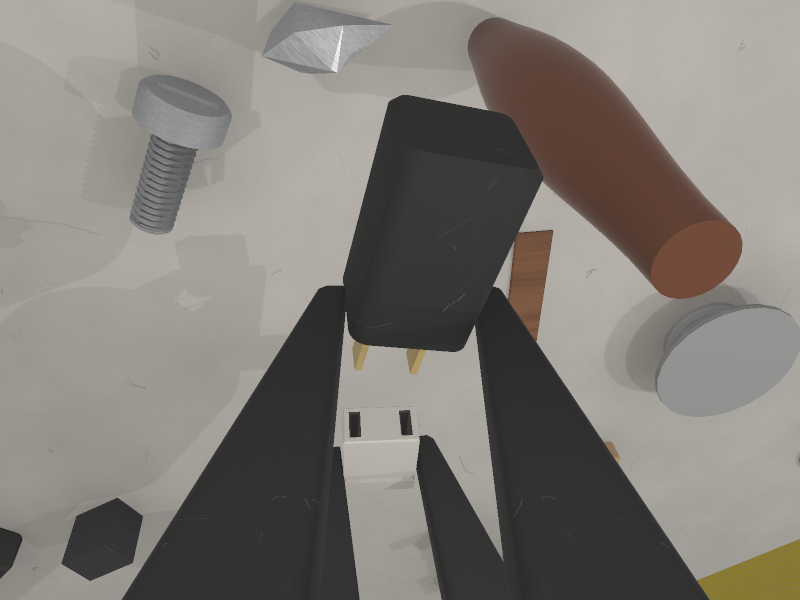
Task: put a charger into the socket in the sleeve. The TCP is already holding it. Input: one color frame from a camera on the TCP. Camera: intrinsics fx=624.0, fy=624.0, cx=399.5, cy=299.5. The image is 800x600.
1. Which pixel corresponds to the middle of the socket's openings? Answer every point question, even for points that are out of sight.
[380, 423]
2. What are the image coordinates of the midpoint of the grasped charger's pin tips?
[383, 362]
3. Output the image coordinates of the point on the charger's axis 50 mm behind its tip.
[451, 172]
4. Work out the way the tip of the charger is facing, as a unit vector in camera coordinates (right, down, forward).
[-0.25, 0.73, 0.64]
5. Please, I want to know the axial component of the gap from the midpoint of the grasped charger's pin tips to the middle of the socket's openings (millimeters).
22 mm
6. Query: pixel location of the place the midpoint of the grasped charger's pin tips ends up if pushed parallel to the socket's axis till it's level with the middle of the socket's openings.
[380, 423]
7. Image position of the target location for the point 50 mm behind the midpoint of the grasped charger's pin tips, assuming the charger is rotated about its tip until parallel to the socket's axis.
[395, 166]
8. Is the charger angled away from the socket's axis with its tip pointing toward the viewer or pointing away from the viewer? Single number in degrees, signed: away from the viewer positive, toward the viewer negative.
-1
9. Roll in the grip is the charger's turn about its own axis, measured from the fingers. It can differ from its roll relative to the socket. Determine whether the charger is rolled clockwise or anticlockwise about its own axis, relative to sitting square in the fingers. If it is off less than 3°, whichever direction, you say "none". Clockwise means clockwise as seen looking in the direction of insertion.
Anticlockwise
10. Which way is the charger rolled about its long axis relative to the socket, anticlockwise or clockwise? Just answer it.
Anticlockwise
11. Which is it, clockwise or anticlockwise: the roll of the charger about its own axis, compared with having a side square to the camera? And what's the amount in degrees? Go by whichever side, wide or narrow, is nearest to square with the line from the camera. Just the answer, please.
Anticlockwise, 21°
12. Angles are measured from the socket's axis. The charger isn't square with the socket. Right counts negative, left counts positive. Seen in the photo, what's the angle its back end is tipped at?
-11°
